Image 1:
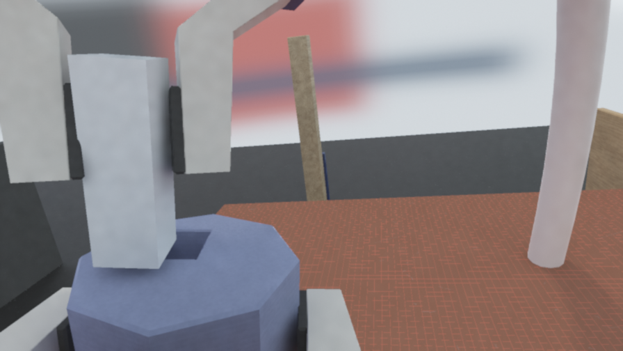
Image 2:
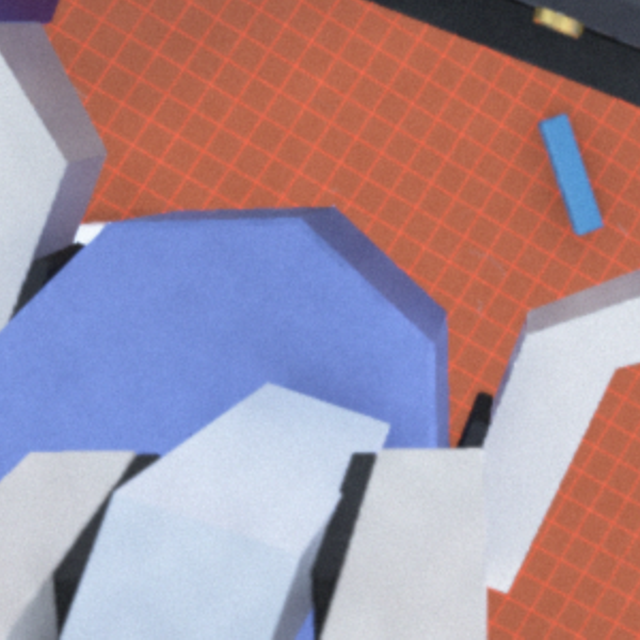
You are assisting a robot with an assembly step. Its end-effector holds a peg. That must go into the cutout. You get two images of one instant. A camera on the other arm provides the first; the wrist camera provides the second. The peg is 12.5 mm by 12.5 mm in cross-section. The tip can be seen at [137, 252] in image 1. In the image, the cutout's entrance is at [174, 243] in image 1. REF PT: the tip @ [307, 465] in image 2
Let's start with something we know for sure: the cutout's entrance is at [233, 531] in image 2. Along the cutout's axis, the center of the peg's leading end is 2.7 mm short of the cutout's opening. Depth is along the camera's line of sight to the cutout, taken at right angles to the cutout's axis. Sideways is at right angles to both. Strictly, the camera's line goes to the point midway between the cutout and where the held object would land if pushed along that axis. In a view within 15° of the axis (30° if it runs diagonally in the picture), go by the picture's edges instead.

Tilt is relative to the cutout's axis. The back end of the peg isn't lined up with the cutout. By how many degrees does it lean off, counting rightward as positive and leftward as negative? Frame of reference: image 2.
-2°

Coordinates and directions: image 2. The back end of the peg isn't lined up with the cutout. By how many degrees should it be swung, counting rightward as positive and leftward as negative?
+2°

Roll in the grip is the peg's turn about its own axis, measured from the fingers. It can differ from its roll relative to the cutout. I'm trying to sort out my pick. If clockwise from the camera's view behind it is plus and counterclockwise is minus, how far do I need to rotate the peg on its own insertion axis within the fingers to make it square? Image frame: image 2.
-19°

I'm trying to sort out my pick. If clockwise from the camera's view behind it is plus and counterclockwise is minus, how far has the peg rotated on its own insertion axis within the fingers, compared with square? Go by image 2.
19°

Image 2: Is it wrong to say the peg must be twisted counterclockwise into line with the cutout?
Yes

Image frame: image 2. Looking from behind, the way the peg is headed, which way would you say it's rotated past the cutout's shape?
Counterclockwise.

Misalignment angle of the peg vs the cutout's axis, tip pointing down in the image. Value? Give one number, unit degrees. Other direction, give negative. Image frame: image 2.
1

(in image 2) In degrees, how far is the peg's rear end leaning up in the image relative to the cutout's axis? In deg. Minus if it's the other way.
1

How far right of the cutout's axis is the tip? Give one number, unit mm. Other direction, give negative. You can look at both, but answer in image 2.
8

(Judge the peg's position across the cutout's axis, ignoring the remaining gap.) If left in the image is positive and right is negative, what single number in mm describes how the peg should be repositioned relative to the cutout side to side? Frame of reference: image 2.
+8 mm

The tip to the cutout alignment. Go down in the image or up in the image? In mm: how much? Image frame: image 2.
7 mm down

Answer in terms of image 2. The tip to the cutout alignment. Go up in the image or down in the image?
down

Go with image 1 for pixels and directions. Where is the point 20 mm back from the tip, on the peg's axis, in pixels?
[130, 161]

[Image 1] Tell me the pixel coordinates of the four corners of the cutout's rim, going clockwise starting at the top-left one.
[155, 229], [210, 230], [196, 258], [131, 258]

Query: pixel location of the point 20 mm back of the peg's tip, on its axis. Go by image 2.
[253, 527]

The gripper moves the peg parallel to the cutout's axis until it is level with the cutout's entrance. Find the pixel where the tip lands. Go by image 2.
[311, 458]

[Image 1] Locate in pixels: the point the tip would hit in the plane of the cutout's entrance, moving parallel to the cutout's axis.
[139, 263]
